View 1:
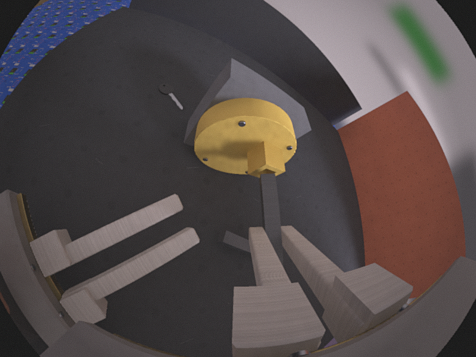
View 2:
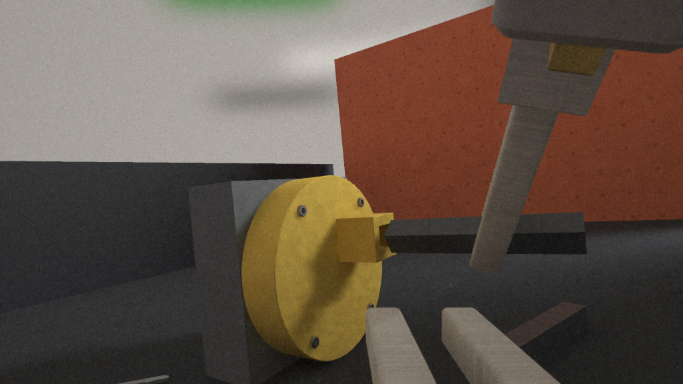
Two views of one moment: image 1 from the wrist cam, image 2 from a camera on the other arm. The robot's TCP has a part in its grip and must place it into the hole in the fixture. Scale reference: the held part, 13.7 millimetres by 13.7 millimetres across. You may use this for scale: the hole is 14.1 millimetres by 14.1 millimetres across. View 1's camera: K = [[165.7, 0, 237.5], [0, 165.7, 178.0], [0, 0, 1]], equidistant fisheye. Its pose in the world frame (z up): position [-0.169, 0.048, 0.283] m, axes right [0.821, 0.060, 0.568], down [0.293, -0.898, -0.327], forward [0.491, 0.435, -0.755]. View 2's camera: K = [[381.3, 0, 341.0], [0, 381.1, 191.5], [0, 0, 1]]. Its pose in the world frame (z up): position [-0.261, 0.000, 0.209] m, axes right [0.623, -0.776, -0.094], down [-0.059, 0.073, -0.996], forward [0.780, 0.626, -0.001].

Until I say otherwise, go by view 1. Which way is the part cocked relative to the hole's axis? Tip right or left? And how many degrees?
left, 2°
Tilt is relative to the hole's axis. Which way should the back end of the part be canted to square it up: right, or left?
It should be canted left.
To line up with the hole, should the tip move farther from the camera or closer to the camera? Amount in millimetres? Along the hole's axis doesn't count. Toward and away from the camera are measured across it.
0 mm
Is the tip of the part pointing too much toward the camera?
Yes
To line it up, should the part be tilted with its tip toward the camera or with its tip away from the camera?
Tilt it 2° with its tip away from the camera.
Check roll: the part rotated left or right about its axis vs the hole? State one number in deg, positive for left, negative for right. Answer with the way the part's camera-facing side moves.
+35
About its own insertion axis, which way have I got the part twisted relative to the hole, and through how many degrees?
Counterclockwise, through 35 degrees.
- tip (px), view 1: [266, 176]
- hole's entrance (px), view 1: [266, 173]
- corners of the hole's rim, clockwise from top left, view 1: [256, 173], [266, 168], [276, 172], [266, 177]
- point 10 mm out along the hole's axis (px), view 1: [267, 182]
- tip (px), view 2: [391, 236]
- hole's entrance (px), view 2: [385, 236]
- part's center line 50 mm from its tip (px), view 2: [479, 234]
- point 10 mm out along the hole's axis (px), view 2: [400, 236]
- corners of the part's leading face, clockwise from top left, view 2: [390, 220], [397, 237], [391, 253], [383, 235]
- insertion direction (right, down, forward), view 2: [-0.82, 0.08, 0.57]
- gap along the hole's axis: 4 mm
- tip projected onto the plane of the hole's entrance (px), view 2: [385, 236]
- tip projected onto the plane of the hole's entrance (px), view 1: [266, 173]
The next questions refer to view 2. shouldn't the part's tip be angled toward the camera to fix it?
no
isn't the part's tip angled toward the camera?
yes
